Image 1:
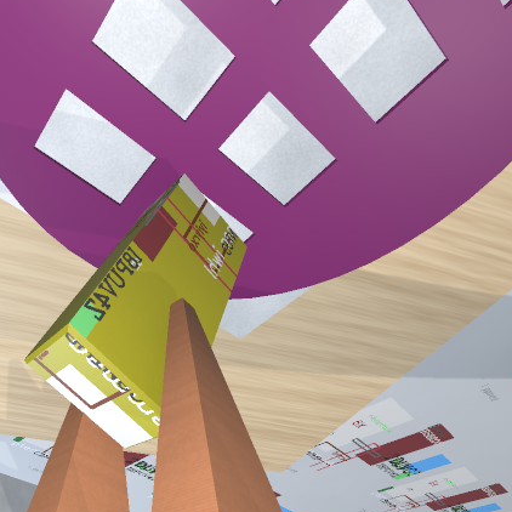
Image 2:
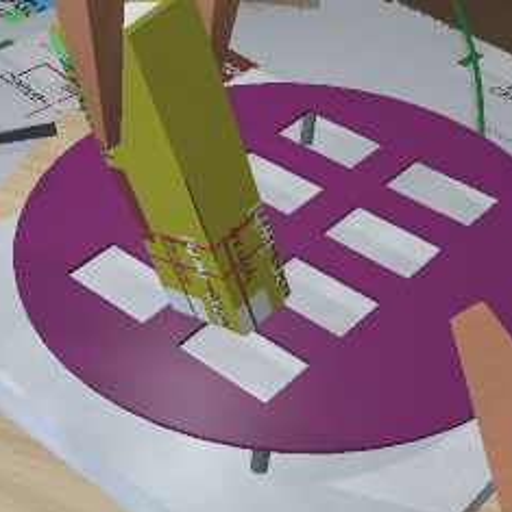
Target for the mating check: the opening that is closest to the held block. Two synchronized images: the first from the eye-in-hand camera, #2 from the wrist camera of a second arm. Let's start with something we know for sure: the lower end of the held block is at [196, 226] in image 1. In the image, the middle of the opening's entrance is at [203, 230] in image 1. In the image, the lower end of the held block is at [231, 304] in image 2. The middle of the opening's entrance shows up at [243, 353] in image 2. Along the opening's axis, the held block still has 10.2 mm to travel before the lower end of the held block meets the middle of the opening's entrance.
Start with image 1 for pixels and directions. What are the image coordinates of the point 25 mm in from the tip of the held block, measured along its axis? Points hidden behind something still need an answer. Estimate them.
[174, 264]
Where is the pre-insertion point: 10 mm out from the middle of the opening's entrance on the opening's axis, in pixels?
[206, 246]
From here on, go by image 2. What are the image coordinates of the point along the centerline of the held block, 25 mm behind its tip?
[200, 226]
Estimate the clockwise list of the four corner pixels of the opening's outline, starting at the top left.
[176, 344], [223, 308], [311, 362], [265, 403]
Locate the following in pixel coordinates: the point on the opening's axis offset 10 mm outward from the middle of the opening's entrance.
[245, 327]
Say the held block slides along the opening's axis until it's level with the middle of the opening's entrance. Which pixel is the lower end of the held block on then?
[230, 332]
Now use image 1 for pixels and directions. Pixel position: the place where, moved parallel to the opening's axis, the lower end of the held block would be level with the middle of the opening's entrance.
[193, 210]
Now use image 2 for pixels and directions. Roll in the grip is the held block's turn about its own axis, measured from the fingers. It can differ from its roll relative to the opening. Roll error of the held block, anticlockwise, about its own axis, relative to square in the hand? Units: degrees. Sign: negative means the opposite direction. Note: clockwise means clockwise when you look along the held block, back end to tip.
6
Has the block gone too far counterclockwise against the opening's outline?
No
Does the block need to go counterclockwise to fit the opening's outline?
Yes
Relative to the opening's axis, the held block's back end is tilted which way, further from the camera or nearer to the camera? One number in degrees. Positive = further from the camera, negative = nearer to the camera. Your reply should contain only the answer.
6
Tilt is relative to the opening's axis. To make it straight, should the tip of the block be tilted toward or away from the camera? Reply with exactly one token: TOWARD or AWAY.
AWAY
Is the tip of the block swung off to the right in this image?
Yes.
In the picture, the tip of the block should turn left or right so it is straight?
left
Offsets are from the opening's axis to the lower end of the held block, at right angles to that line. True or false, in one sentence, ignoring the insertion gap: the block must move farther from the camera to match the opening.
False, it must not move farther from the camera.
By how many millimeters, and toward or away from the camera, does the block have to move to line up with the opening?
8.2 mm toward the camera.
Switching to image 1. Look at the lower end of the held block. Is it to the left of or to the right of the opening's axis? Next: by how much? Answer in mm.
2.0 mm left
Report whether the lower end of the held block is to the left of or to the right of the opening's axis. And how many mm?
2.0 mm left
